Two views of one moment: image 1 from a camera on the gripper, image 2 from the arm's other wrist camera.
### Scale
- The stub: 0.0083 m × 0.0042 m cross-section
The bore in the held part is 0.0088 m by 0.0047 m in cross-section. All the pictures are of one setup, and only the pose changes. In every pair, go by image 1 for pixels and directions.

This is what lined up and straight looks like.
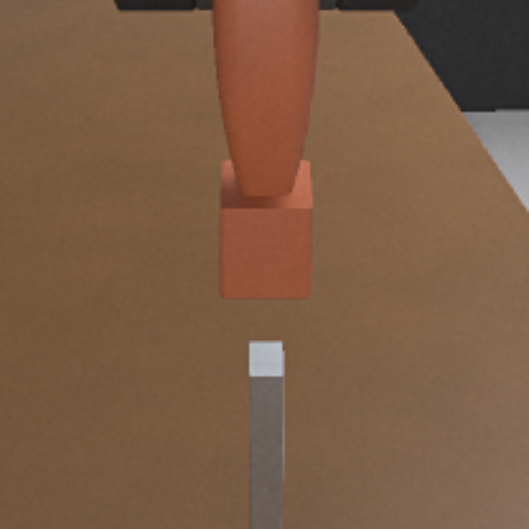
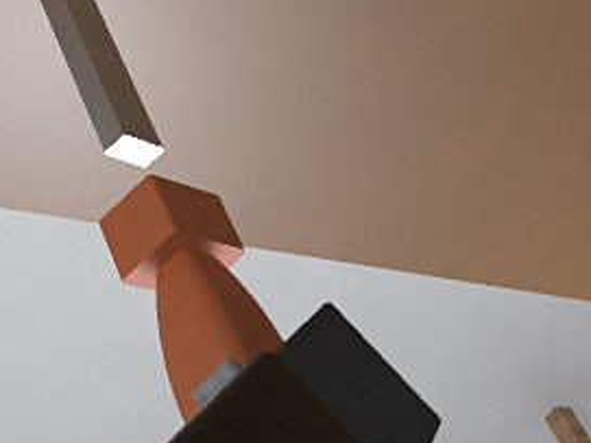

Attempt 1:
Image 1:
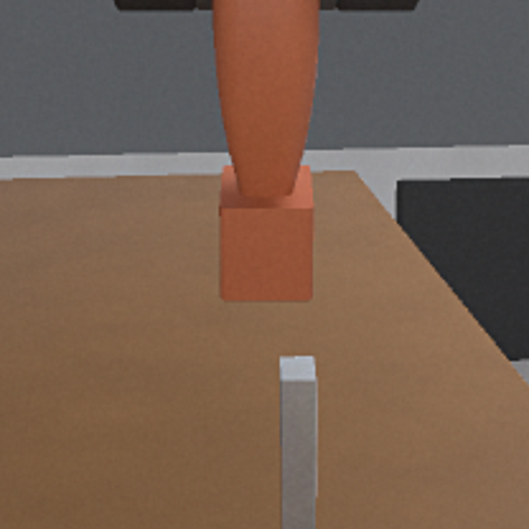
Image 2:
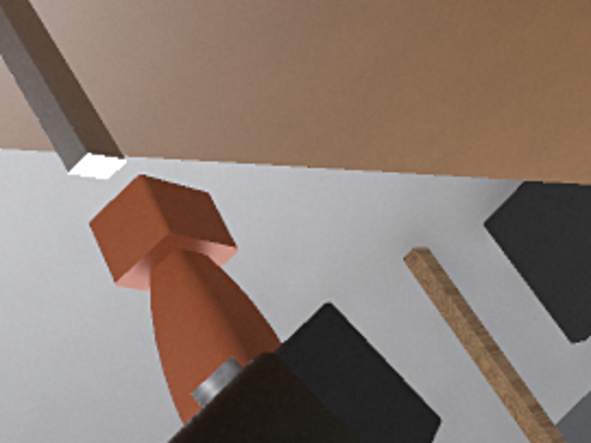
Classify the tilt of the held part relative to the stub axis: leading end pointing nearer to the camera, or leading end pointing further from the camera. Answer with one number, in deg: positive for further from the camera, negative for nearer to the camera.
+8
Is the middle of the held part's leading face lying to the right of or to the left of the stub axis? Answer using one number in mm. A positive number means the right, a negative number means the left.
-3.7

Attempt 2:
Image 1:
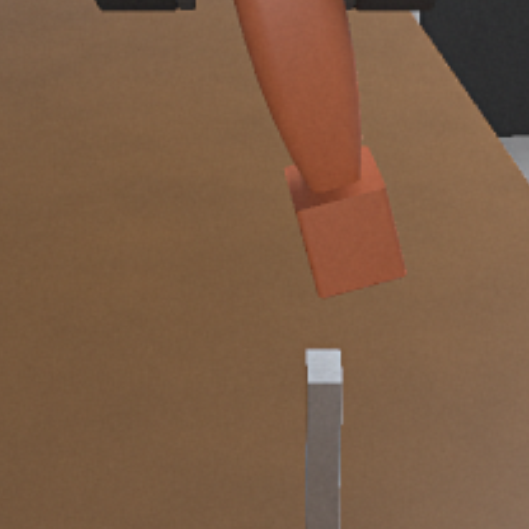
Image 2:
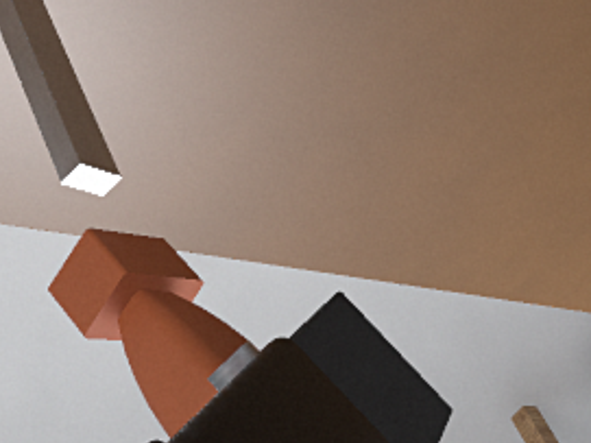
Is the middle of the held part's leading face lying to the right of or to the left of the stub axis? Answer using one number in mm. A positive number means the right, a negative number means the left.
+3.5

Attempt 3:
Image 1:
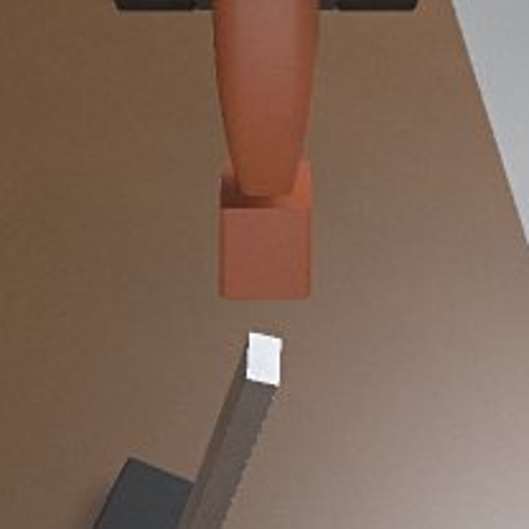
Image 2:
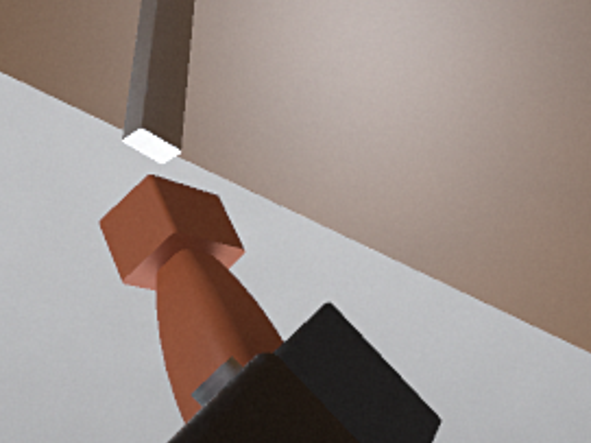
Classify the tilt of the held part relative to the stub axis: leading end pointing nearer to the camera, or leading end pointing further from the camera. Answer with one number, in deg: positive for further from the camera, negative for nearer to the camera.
-12
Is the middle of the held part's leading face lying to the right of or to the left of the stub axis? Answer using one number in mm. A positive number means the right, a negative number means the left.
-3.5

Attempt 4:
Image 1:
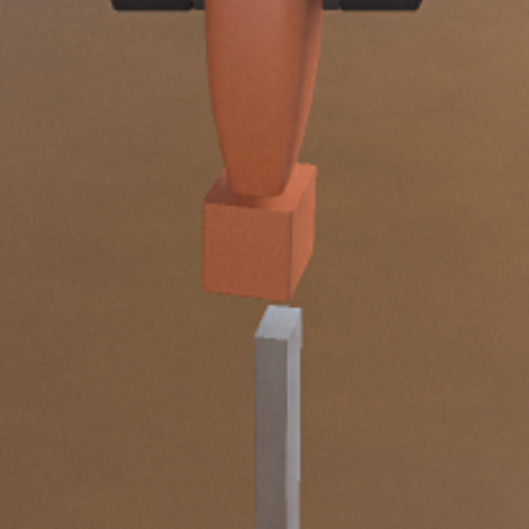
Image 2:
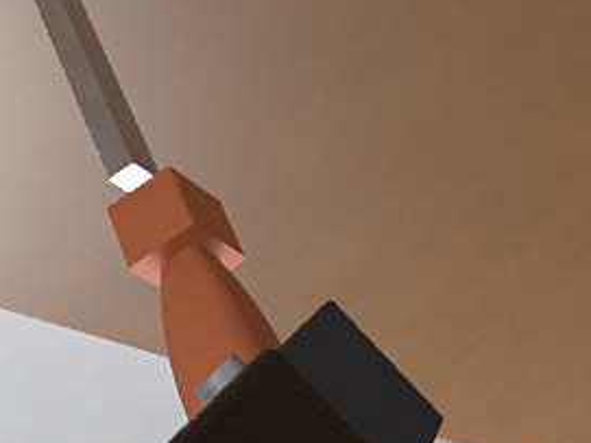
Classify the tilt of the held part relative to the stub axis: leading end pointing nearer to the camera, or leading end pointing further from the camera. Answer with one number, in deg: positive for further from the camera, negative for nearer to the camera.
0
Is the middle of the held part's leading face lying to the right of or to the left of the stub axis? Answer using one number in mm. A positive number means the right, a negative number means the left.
-2.3
